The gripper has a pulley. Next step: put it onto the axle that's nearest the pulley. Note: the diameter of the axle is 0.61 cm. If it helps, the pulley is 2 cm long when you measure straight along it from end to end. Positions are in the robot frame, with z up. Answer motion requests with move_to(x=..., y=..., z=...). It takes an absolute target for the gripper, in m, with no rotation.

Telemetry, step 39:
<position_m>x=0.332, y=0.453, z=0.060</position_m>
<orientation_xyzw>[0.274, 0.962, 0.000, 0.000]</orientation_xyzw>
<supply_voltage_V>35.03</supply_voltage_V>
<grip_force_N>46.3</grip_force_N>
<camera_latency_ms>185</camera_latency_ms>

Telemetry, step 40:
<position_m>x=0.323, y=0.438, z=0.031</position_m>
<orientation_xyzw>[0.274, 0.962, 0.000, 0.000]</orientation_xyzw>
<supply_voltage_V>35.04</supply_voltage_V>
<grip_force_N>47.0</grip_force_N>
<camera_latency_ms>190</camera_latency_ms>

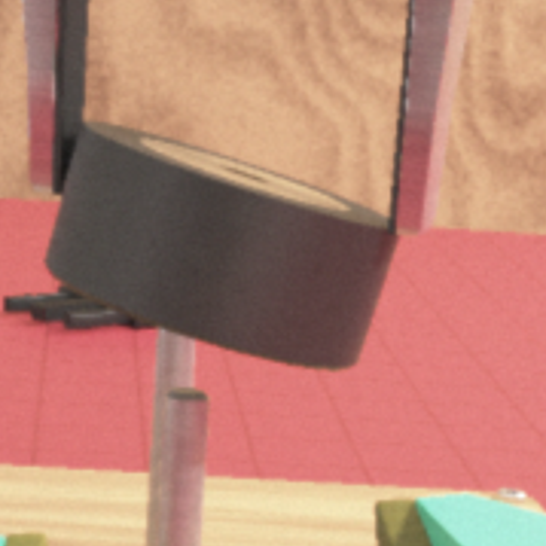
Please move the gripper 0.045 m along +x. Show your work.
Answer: Now at x=0.323, y=0.438, z=0.031
Move by x=0.045, y=0.000, z=0.000
x: 0.323 + 0.045 = 0.368
y: 0.438 + 0.000 = 0.438
z: 0.031 + 0.000 = 0.031
So: move_to(x=0.368, y=0.438, z=0.031)

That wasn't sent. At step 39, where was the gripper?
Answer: x=0.332, y=0.453, z=0.060
